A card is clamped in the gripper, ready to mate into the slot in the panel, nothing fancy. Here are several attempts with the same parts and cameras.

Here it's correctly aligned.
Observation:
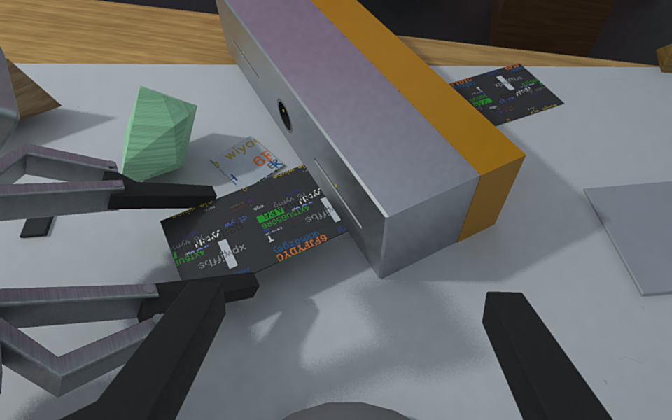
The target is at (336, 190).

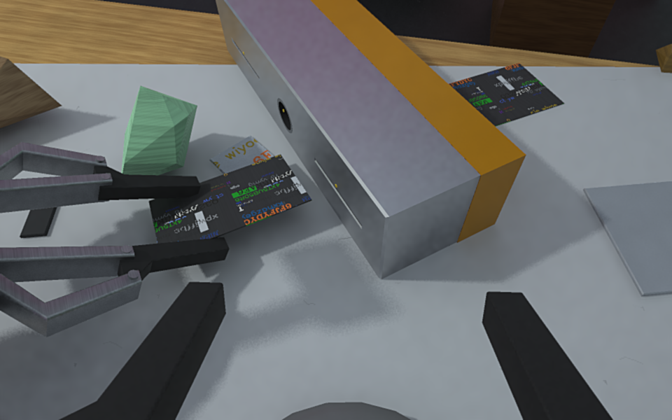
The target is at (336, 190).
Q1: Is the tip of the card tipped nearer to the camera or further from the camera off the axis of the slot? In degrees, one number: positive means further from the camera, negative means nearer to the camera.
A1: -2

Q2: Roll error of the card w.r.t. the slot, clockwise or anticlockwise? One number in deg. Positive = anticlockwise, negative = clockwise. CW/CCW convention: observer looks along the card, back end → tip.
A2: 13

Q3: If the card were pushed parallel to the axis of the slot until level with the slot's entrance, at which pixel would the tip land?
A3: (314, 168)

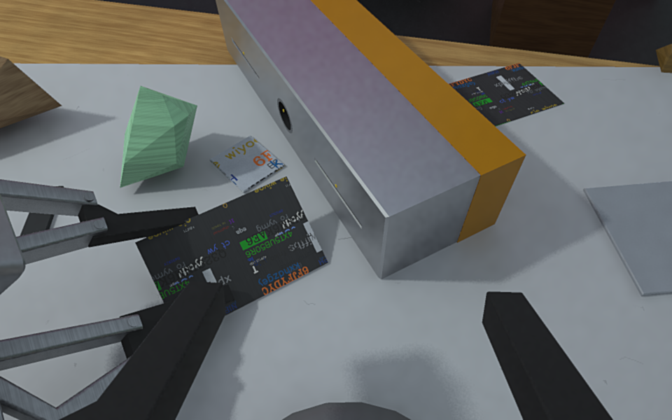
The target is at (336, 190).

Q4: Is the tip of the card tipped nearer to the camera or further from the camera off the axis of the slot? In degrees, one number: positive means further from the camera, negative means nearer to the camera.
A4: 1

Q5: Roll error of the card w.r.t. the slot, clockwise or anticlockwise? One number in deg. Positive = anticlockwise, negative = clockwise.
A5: -33

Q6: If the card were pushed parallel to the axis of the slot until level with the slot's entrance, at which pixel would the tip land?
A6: (339, 205)

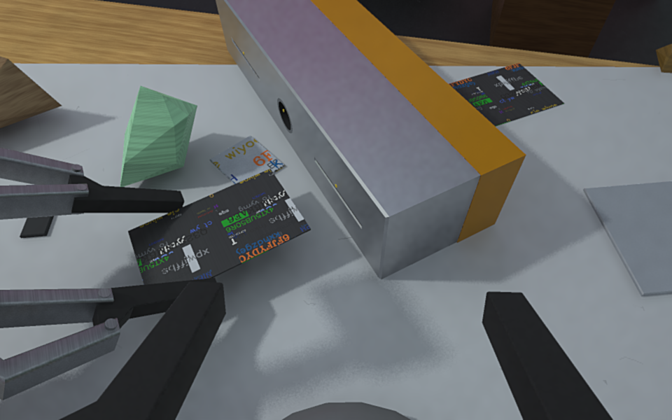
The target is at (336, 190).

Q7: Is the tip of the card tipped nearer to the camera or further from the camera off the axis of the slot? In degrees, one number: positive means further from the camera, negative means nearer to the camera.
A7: -1

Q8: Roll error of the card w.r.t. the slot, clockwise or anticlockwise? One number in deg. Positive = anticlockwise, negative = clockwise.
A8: 5

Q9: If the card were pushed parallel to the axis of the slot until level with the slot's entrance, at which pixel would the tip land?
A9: (329, 180)

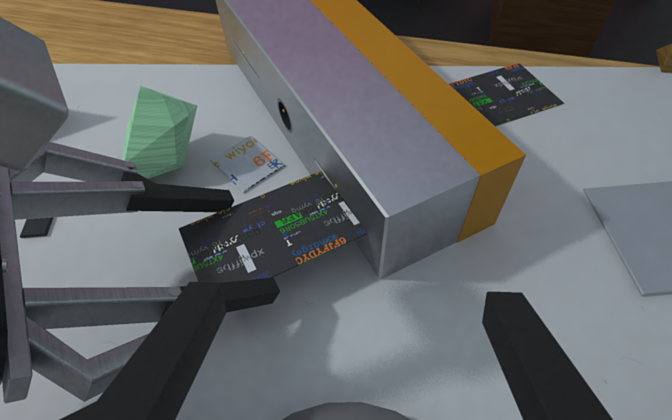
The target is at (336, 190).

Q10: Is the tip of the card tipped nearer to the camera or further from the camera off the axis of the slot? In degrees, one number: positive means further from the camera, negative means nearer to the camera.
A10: 0

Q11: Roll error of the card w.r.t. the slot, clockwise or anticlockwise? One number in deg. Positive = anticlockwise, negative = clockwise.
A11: 5

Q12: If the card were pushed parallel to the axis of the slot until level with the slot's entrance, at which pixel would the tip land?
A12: (343, 200)

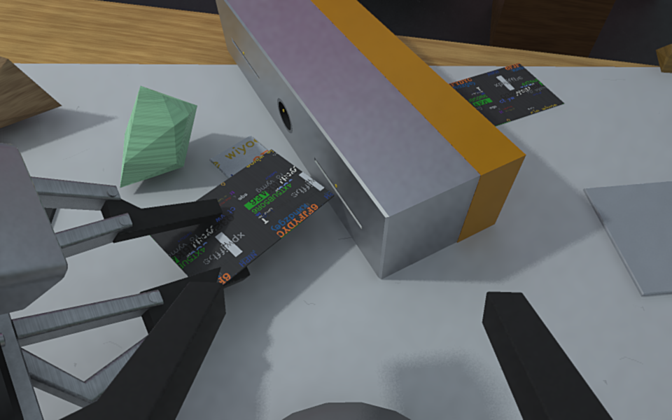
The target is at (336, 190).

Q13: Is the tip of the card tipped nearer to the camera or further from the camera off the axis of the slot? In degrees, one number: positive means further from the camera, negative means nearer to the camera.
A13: 11

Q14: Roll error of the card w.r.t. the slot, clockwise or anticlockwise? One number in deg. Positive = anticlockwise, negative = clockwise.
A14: 2

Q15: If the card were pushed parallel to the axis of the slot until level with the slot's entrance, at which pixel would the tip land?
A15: (318, 164)

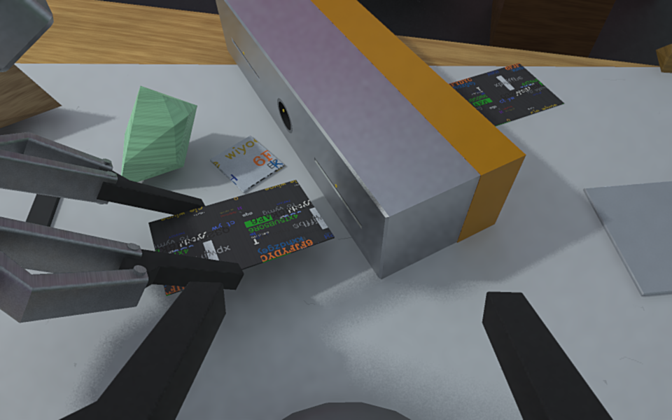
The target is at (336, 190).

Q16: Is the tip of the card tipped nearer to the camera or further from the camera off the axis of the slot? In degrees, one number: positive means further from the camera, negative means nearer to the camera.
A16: 3

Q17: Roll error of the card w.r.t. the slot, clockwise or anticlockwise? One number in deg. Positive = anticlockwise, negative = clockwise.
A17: 10

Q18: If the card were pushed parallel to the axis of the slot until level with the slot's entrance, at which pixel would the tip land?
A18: (337, 196)

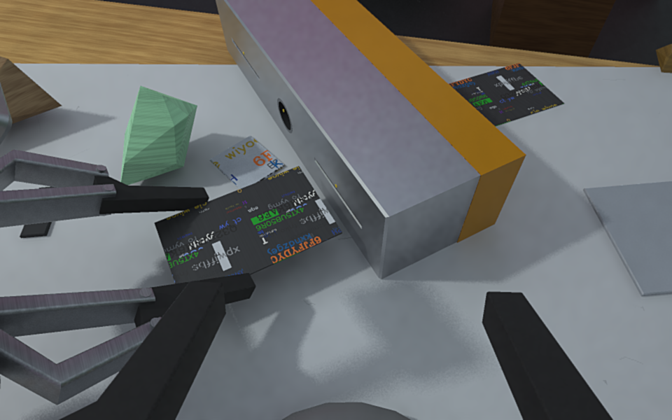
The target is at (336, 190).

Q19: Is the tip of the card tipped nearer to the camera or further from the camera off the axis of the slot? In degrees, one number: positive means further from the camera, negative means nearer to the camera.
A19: 0

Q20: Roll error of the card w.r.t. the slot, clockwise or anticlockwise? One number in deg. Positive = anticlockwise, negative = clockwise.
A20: 0

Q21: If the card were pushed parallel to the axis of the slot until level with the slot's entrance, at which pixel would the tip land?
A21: (336, 190)
